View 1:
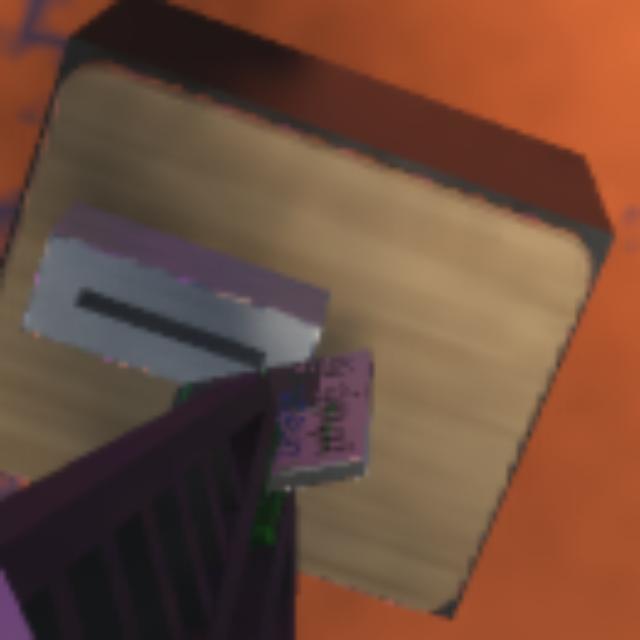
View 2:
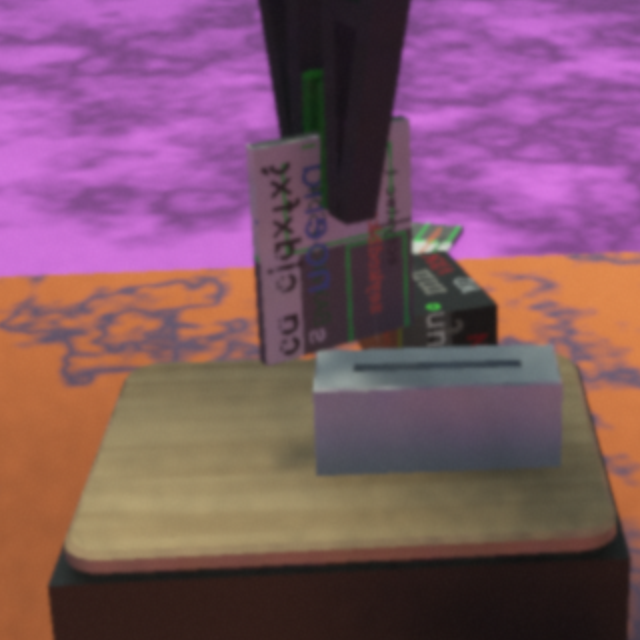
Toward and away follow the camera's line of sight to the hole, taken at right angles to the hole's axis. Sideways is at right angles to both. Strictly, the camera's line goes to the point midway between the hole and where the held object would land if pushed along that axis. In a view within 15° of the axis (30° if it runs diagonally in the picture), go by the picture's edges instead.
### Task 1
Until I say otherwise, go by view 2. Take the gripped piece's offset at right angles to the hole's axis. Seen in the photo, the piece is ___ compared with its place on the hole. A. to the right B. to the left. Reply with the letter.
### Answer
B
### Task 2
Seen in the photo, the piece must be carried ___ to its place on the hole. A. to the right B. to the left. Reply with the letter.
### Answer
A
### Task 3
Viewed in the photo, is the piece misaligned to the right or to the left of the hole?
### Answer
Left
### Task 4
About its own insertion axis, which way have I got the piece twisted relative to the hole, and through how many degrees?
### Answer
Counterclockwise, through 31 degrees.
